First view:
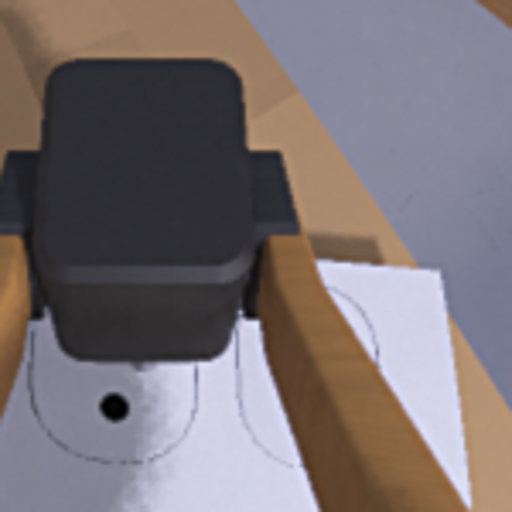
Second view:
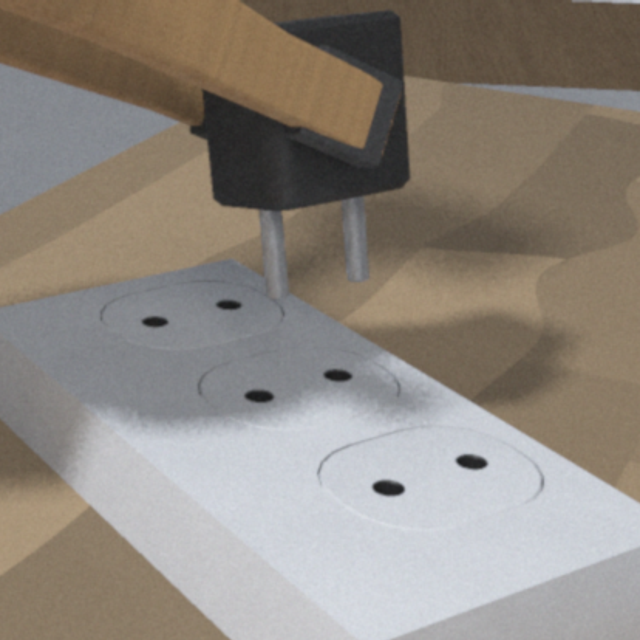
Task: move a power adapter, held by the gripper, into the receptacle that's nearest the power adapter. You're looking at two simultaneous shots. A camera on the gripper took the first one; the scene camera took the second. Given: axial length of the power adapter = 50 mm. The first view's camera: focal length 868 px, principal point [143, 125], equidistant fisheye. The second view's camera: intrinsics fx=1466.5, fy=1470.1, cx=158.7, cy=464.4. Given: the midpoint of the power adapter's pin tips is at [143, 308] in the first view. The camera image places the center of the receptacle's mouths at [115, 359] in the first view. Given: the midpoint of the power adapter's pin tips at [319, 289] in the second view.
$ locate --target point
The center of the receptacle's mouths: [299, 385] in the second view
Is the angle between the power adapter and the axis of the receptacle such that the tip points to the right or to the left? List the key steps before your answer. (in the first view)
Tip at [143, 308]
30 mm back along its center line: [143, 229]
If it were straight, that would be at [197, 233]
The difference has a component of 52.3 px to the left
At about 6.94 px/mm, that's 52.3 / 6.94 = 7.5 mm
Its top leans asin(7.5 / 30) = 14° that way, so its tip points to the right
=> right
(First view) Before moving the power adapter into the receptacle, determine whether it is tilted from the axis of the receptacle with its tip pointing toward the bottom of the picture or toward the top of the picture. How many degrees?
0°
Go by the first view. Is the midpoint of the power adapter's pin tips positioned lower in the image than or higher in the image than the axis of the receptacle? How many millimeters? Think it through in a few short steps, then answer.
Tip at [143, 308], receptacle at [115, 359]
Gap along the axis ≈ 20.1 mm
Pushed straight in, it lands at [117, 345]
Its miss has a component of 14.3 px toward the top of the picture
Scale that way ≈ 4.96 px/mm
Offset = 14.3 / 4.96 = 2.9 mm
=> 2.9 mm higher
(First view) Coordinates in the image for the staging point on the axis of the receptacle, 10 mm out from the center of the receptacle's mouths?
[127, 342]
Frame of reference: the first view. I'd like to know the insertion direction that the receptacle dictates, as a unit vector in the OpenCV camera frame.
[-0.25, 0.53, 0.81]
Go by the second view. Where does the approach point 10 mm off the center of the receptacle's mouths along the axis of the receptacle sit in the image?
[302, 339]
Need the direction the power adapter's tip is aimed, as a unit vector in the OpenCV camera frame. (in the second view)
[0.11, 0.95, 0.29]
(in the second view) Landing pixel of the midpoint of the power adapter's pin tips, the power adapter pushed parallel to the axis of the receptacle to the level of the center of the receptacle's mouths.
[312, 383]
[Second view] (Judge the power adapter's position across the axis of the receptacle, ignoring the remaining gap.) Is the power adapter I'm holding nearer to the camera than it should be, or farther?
It's farther than it should be.
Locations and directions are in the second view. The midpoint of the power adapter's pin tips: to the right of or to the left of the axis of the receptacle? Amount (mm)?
2.5 mm right
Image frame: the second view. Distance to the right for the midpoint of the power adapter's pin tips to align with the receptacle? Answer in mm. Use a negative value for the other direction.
-2.5
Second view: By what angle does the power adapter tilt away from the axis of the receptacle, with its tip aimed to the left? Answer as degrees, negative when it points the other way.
-9
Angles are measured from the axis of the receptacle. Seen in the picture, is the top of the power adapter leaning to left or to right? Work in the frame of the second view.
left
